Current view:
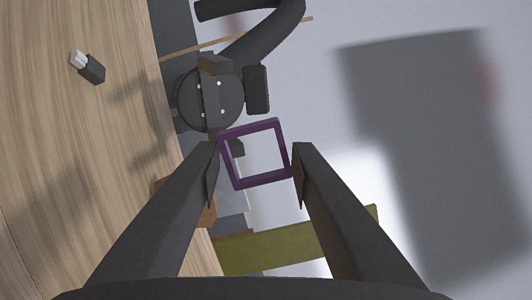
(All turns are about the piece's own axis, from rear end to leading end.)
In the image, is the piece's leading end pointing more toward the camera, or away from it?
Away
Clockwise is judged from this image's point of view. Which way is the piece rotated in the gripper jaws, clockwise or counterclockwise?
Counterclockwise
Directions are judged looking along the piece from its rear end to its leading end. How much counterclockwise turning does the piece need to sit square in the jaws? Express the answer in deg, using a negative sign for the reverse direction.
-16
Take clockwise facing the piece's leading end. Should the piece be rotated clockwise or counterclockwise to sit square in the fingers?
Counterclockwise
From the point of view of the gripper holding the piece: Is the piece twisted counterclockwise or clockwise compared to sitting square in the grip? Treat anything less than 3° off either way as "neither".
Counterclockwise
